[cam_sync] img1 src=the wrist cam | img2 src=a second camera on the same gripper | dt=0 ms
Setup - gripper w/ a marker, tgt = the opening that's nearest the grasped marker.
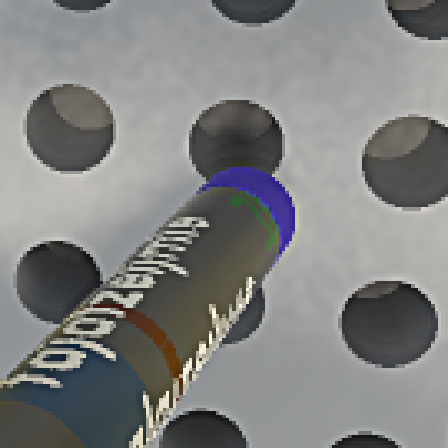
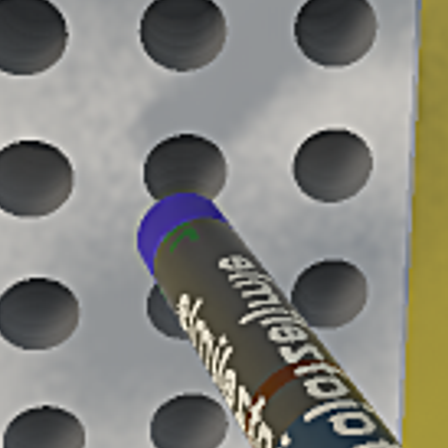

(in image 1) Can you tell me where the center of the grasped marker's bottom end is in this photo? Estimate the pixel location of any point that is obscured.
(246, 213)

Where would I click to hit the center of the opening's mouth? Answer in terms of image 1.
(236, 145)

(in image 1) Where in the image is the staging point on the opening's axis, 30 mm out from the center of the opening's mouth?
(237, 190)

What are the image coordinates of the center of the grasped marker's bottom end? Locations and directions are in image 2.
(179, 231)

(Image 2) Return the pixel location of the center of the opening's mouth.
(185, 172)

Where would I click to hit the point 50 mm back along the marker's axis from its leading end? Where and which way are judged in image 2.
(269, 365)

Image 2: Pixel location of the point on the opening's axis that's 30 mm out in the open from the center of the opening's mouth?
(188, 237)

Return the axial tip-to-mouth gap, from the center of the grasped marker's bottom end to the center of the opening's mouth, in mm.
32.9 mm

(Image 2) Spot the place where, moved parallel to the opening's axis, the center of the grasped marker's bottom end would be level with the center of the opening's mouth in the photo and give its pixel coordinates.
(177, 160)

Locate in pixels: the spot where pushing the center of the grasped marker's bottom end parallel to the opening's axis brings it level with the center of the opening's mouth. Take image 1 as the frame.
(244, 161)

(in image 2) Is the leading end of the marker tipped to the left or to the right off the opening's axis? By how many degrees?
left, 15 deg

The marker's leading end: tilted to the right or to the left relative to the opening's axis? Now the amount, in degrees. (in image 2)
left, 15 deg

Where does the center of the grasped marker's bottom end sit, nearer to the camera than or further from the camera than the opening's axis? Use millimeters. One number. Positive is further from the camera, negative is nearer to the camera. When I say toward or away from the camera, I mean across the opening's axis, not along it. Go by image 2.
-2.9

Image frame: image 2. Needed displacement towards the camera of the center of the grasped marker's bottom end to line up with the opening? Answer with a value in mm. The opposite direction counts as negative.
-2.9

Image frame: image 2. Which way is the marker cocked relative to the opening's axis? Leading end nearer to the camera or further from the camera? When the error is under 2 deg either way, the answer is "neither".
neither
